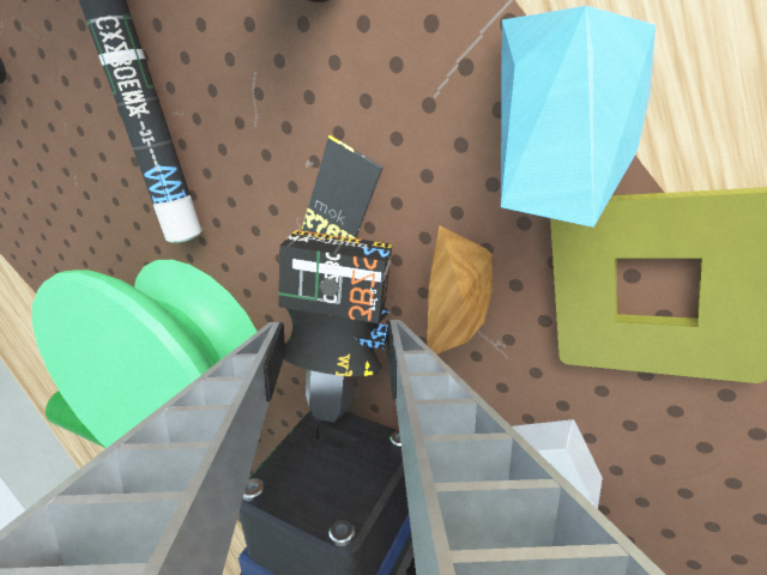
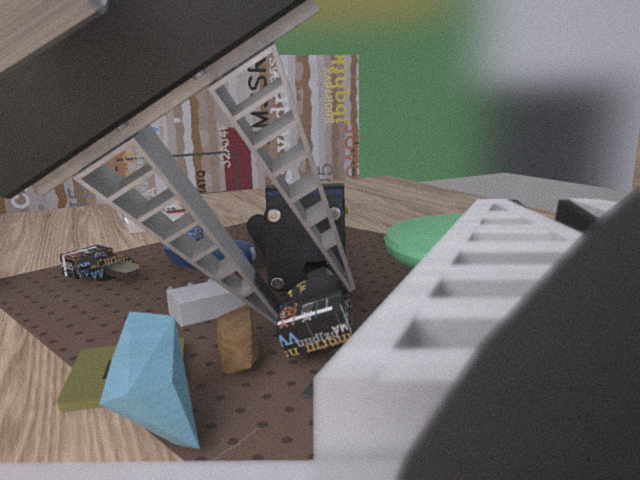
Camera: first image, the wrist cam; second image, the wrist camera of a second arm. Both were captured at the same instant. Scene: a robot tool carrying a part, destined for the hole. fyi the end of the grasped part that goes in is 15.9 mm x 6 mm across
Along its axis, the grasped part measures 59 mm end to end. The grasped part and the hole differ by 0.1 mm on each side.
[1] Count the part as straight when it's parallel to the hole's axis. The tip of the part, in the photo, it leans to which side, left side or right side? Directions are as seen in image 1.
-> left
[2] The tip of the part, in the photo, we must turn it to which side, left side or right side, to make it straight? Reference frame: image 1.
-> right
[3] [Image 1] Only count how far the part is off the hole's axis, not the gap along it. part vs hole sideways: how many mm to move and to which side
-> 2 mm, right
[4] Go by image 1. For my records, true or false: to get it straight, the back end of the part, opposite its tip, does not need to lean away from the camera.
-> True
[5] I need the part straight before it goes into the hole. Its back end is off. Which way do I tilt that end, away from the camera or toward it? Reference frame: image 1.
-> Toward the camera.
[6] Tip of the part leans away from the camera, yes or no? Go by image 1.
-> No
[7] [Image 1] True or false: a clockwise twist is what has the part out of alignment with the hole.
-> False
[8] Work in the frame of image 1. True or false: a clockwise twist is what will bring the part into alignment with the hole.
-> True
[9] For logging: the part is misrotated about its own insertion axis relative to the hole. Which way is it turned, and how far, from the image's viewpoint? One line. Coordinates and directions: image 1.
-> counterclockwise 18 degrees
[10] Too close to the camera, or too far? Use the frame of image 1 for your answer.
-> Too far.
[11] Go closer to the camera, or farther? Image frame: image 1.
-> Closer.
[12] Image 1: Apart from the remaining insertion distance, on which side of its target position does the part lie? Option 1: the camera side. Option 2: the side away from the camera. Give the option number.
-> 2
